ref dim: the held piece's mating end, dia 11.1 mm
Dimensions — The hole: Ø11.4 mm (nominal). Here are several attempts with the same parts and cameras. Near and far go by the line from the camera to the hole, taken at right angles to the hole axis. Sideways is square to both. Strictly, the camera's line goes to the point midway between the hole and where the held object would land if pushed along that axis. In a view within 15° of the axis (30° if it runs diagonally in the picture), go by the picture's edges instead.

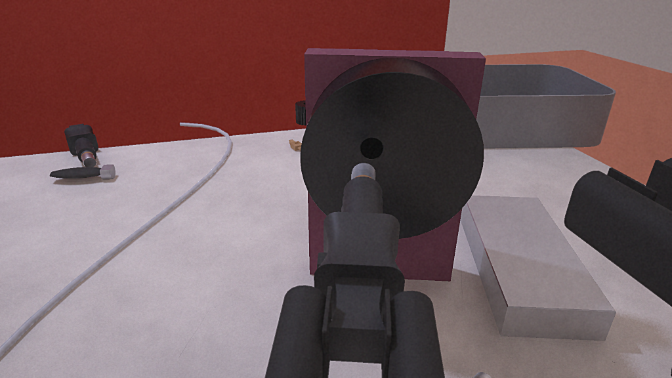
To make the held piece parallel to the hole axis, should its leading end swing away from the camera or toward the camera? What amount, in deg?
0 degrees

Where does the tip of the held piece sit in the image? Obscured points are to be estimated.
(363, 173)

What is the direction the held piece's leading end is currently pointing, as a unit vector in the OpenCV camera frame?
[0.07, -0.47, 0.88]

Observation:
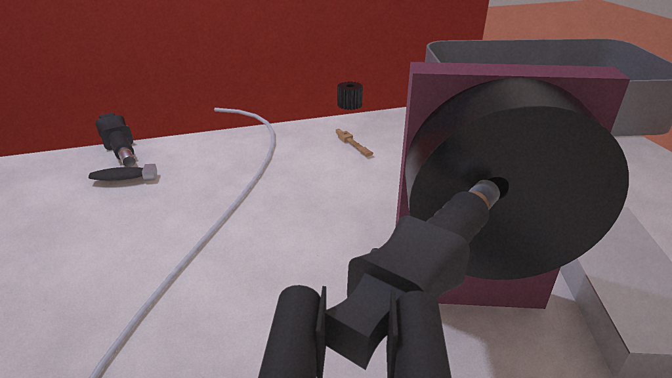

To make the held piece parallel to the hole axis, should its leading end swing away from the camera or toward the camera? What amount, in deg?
Toward, 20 degrees

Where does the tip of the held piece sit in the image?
(487, 191)

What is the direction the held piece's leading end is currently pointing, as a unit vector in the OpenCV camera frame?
[0.59, -0.38, 0.71]

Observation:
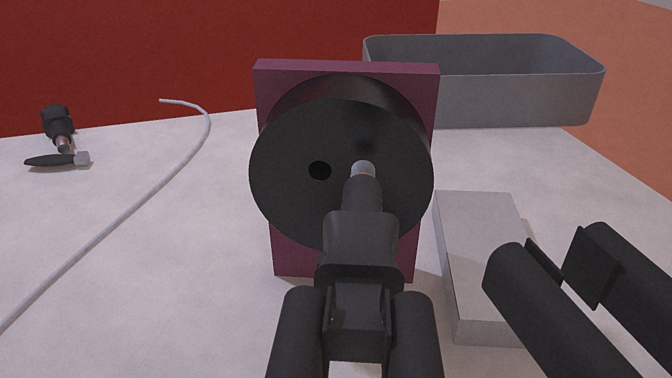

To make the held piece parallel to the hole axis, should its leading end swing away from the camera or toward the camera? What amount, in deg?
Toward, 6 degrees

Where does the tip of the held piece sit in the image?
(363, 170)

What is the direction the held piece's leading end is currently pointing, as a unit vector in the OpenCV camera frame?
[0.06, -0.49, 0.87]

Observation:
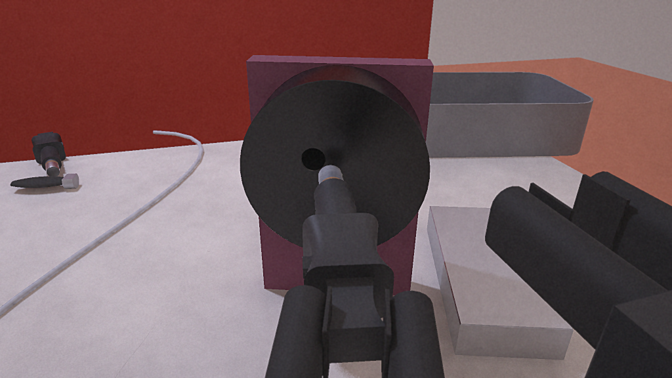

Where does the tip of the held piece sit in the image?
(330, 175)

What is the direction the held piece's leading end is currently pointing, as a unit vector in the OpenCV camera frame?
[-0.08, -0.46, 0.88]

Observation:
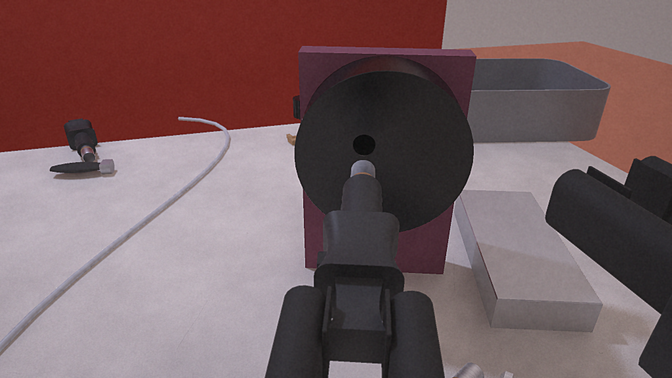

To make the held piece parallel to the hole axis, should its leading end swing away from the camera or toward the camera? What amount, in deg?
0 degrees

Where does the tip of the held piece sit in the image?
(363, 170)

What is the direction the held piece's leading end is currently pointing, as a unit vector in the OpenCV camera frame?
[0.06, -0.49, 0.87]

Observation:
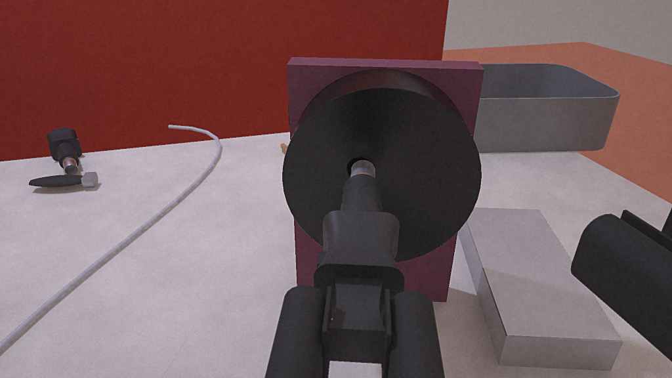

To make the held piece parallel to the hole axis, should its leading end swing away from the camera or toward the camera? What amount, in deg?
0 degrees

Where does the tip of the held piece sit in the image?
(363, 170)

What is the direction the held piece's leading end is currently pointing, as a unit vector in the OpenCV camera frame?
[0.06, -0.49, 0.87]
